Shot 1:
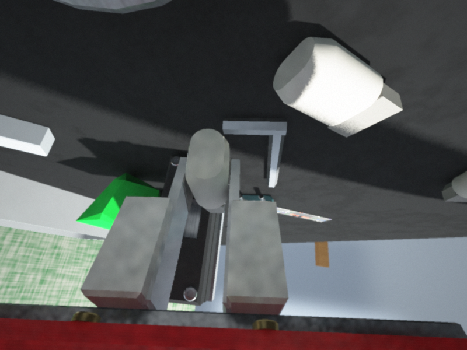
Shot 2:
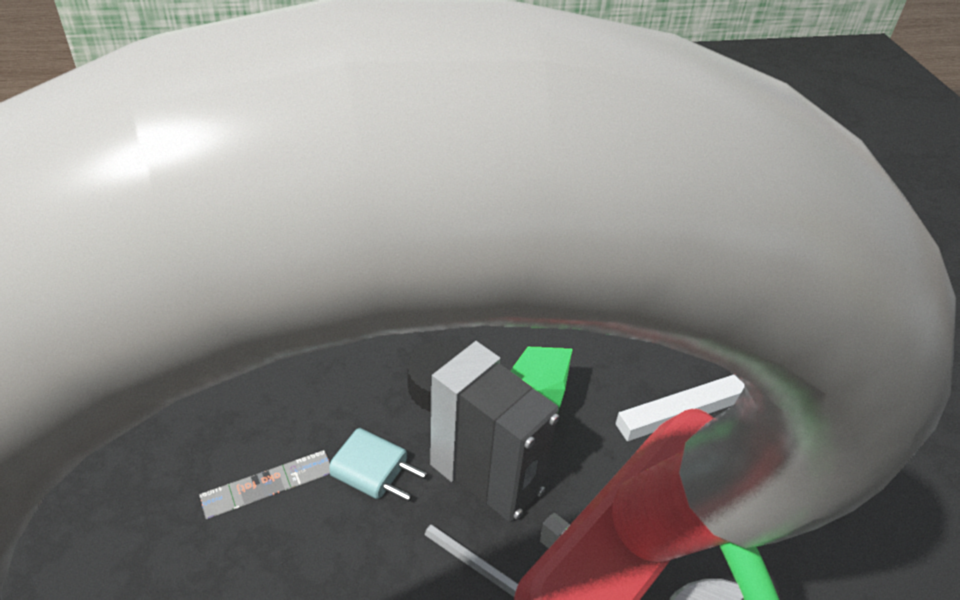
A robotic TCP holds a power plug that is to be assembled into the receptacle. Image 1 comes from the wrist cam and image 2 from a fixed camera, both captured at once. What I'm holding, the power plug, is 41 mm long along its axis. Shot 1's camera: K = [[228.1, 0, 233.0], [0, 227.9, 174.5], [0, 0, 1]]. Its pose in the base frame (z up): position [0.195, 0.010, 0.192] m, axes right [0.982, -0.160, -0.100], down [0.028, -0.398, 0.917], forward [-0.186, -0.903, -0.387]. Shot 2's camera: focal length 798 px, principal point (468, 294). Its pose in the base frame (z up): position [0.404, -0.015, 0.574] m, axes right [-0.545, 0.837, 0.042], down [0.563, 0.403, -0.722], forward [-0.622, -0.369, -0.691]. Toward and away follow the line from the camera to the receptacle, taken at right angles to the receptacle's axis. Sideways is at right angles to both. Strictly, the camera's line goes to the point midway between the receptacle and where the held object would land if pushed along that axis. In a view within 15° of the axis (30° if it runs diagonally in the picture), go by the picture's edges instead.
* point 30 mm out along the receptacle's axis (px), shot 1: (178, 204)
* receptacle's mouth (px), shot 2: (530, 473)

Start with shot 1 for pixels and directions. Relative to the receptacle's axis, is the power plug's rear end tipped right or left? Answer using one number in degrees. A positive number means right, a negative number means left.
1
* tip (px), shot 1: (214, 191)
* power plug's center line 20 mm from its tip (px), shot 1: (211, 176)

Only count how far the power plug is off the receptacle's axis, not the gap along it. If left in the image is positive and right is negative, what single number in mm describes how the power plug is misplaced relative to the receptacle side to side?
-18.1 mm
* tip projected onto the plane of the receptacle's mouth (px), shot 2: (512, 497)
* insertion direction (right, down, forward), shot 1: [0.00, 0.39, 0.92]
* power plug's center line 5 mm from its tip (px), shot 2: (554, 530)

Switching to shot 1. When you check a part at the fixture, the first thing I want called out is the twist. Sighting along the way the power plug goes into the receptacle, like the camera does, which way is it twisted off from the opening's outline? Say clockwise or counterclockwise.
counterclockwise

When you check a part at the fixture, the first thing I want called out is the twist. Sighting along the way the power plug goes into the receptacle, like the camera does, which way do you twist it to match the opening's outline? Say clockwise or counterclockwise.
clockwise
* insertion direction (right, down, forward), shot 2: [-0.74, -0.49, 0.47]
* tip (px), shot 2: (547, 525)
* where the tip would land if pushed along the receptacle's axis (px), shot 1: (217, 205)
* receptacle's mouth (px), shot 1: (189, 217)
